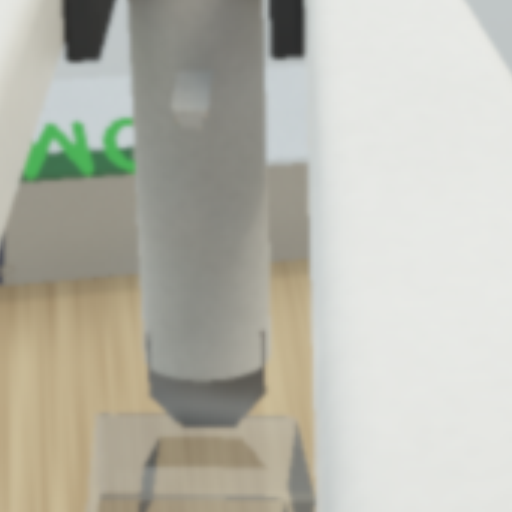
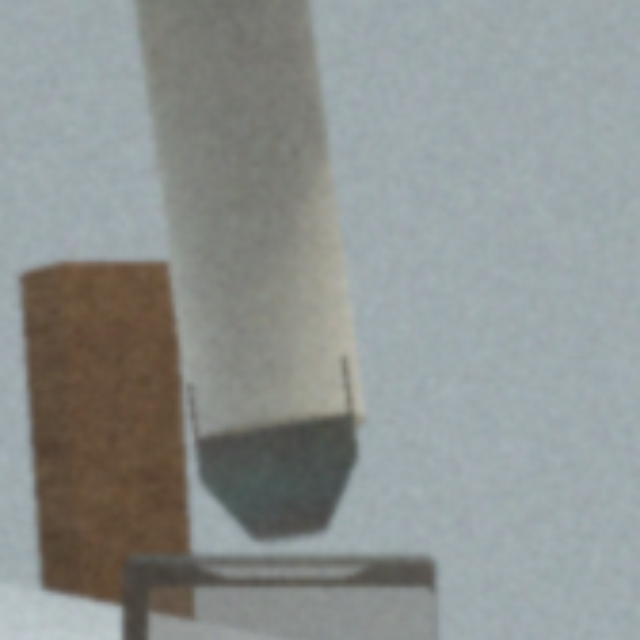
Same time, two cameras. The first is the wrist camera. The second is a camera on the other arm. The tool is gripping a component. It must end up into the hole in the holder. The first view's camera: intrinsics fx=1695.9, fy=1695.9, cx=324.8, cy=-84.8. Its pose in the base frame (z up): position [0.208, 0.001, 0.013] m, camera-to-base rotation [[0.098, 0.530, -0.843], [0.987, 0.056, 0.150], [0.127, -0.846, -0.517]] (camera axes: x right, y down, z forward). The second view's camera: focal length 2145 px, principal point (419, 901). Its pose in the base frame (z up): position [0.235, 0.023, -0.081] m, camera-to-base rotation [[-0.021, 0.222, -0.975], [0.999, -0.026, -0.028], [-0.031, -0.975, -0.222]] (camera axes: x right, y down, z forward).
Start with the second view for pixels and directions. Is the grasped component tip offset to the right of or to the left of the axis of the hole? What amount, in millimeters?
right, 0.4 mm

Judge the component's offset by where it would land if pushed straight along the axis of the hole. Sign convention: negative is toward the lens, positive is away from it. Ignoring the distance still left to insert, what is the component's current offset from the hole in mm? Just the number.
1.0

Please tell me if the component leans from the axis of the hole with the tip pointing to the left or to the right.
right

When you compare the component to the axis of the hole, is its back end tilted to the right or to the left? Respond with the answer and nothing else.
left
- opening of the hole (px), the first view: (203, 452)
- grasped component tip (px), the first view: (209, 421)
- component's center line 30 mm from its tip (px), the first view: (197, 54)
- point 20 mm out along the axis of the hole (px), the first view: (232, 214)
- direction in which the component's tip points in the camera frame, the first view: [0.01, 0.95, 0.31]
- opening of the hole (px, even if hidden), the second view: (285, 571)
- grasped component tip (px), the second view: (293, 538)
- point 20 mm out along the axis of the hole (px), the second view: (285, 198)
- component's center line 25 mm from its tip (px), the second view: (232, 82)
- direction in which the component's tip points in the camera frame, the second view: [0.13, 0.99, -0.02]
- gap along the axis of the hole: 1.9 mm
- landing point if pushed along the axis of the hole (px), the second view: (293, 574)
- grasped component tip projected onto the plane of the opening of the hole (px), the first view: (207, 443)
